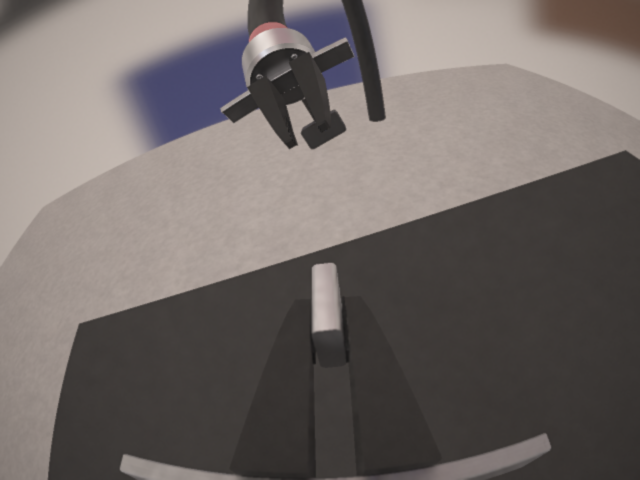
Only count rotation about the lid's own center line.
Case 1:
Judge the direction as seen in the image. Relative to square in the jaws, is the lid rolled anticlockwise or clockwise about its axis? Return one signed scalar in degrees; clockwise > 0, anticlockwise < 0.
-5

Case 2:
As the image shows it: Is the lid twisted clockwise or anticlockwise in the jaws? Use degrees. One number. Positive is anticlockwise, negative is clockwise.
5

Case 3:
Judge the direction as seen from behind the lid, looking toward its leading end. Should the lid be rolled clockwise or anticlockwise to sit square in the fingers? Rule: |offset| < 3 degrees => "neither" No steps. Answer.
Clockwise

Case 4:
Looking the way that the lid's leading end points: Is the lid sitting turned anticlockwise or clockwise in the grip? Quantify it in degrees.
5 degrees anticlockwise
